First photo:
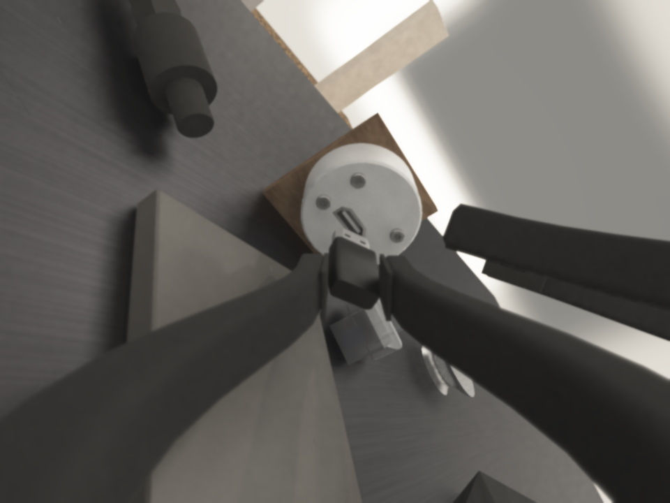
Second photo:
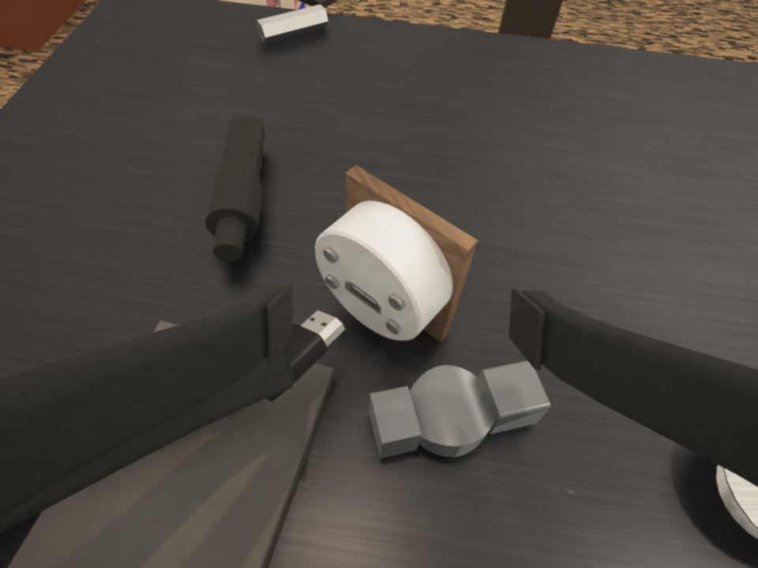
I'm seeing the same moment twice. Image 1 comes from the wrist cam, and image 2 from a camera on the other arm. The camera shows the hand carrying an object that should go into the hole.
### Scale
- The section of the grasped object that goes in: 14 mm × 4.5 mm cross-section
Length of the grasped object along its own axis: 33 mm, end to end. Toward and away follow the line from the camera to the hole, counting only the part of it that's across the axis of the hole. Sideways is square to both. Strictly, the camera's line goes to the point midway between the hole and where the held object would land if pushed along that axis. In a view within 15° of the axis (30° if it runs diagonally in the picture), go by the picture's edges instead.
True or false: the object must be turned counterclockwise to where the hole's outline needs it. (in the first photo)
False
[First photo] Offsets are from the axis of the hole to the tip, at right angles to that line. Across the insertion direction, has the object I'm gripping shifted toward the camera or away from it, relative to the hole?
It has shifted toward the camera.
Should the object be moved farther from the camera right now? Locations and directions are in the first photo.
Yes
